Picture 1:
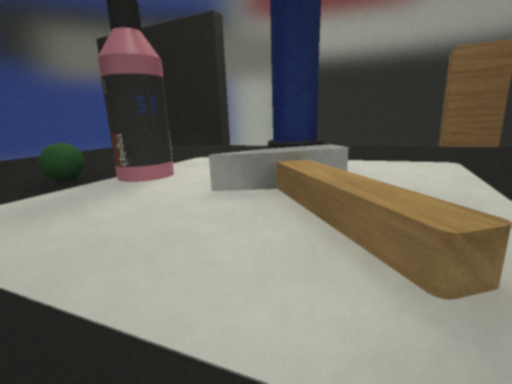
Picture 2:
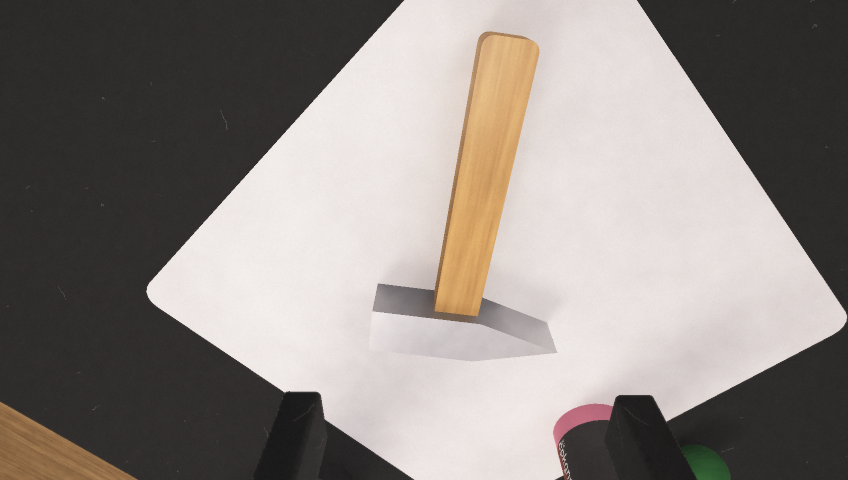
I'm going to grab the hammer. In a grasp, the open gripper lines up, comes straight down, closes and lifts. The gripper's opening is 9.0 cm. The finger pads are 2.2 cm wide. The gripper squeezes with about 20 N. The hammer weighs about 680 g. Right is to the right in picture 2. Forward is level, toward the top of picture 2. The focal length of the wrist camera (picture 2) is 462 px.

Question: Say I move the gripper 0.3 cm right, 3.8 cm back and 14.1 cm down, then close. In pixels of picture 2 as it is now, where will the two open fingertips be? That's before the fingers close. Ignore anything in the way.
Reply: (382, 276) and (527, 277)

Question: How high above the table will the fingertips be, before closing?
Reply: 0.6 cm

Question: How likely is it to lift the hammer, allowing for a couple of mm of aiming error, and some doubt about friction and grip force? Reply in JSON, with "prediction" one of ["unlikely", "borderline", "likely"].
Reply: {"prediction": "unlikely"}
